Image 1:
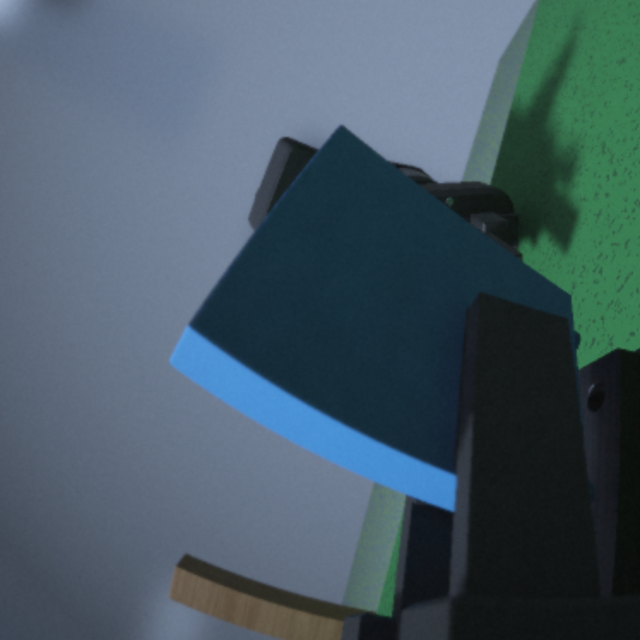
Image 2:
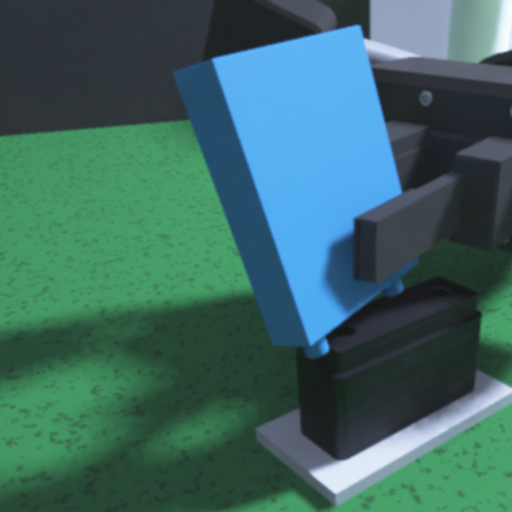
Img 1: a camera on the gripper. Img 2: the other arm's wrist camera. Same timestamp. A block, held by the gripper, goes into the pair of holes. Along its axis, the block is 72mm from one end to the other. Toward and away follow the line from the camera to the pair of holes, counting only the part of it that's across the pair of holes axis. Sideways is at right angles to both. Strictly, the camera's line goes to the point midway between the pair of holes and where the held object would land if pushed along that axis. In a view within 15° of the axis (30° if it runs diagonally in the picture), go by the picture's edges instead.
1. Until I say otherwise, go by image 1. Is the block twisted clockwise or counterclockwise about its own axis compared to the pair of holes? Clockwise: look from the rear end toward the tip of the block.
counterclockwise
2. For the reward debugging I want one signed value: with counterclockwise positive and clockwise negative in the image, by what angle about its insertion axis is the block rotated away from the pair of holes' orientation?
16.4°
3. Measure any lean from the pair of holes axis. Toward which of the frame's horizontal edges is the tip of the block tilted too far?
Toward the bottom edge
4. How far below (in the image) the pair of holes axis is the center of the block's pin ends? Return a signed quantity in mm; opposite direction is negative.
-15.1
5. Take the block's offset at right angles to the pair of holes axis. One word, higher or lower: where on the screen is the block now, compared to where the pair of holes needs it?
higher
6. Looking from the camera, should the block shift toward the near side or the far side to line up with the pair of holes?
Near side
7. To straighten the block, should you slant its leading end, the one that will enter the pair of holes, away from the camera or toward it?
toward
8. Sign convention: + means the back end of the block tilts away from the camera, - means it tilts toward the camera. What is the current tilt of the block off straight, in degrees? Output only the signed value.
-13.5
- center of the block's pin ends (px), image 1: (578, 412)
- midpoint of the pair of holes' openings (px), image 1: (591, 485)
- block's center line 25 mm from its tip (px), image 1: (487, 366)
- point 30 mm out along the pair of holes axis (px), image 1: (444, 462)
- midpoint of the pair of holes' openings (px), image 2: (394, 310)
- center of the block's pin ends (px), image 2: (358, 321)
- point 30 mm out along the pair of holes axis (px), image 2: (396, 212)
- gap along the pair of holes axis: 2.7 mm
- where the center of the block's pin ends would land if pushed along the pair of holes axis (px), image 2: (358, 329)
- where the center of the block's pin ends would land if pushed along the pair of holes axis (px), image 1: (589, 414)
